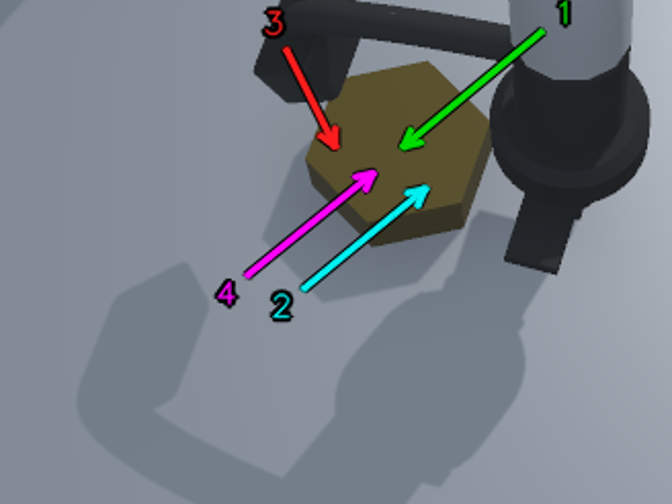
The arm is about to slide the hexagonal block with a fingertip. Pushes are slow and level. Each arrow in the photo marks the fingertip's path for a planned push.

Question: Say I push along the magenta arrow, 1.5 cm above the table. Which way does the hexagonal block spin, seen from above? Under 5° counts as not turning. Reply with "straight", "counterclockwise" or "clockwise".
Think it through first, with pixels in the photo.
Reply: The push goes from (247, 275) to (373, 173).
In the photo, it goes mostly right.
The center of mass is at (400, 153).
The push's line passes through the center of mass.
Pushing right, through the center of mass, slides it with almost no turn.
Answer: straight
